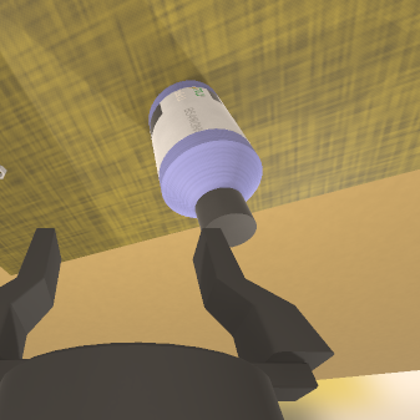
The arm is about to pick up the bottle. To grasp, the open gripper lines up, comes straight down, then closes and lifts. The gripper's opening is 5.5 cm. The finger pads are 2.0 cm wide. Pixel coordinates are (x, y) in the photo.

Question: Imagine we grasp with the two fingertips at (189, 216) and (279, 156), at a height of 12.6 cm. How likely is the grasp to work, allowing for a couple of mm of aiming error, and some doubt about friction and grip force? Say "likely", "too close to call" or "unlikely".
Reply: too close to call
